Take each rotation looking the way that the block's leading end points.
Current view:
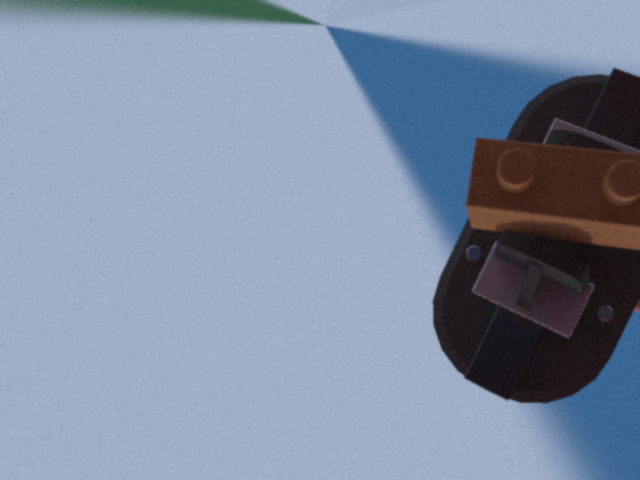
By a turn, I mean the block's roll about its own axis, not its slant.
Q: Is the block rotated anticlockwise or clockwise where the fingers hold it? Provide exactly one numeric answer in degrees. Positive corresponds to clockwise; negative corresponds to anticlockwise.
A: +17
